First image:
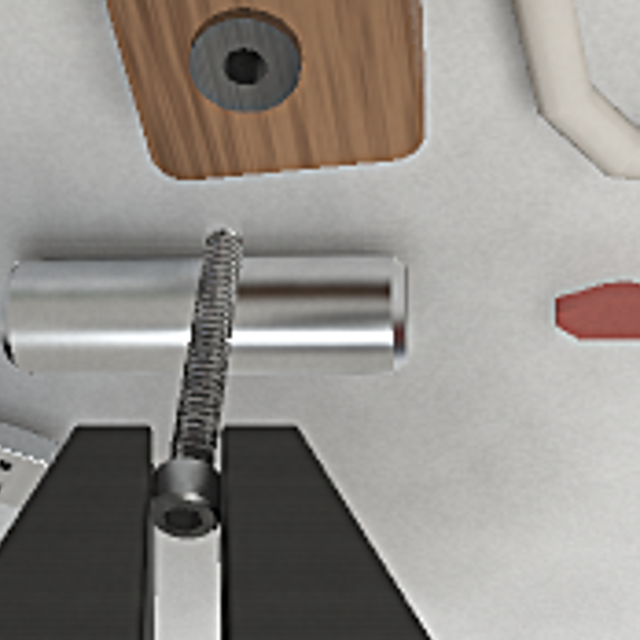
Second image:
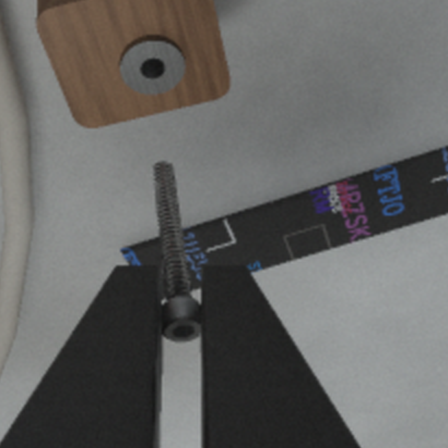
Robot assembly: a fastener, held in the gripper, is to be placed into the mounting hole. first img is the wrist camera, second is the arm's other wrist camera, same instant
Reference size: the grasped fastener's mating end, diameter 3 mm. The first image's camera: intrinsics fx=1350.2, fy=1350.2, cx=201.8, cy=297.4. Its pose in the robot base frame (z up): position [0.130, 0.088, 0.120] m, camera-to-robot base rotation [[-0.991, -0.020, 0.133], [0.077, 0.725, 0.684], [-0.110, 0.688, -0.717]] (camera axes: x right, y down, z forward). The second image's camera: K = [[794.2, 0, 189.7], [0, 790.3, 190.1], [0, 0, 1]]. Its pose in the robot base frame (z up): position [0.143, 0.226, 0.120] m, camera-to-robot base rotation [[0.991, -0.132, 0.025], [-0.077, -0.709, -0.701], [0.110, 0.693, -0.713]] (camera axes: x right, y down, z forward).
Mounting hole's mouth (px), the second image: [152, 68]
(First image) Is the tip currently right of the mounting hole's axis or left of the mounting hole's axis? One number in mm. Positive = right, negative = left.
0.5
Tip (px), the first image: [224, 242]
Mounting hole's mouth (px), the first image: [244, 67]
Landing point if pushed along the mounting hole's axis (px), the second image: [149, 67]
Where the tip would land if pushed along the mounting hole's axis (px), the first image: [250, 70]
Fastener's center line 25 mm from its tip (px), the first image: [185, 504]
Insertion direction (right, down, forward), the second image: [-0.11, -0.69, 0.71]
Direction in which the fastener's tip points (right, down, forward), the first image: [0.11, -0.69, 0.72]
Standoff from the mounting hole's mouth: 23.0 mm
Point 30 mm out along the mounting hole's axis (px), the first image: [208, 302]
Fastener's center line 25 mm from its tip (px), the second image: [182, 322]
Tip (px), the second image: [162, 168]
